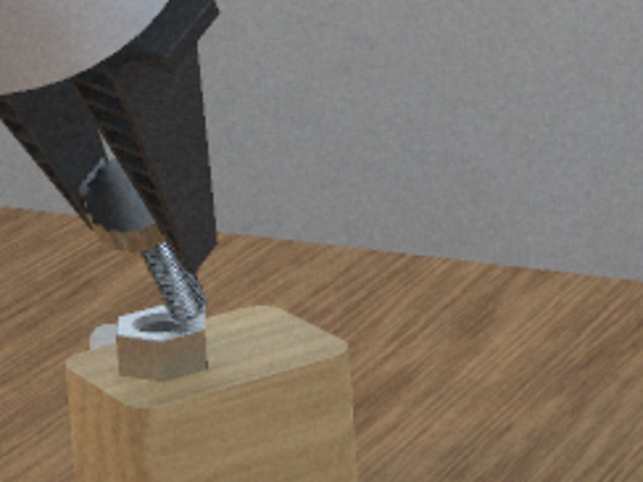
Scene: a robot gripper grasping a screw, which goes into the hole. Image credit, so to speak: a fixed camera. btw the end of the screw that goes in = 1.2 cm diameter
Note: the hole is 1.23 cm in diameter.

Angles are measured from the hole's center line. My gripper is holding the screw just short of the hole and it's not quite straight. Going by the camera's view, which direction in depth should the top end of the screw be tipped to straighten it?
Away from the camera
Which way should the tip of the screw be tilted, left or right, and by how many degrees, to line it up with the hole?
Left, 13 degrees
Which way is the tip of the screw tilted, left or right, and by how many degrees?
Right, 13 degrees
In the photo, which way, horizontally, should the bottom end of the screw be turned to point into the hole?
Left
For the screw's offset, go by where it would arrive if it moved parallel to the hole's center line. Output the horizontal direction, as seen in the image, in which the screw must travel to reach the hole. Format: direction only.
left
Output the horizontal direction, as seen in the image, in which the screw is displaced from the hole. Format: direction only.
right
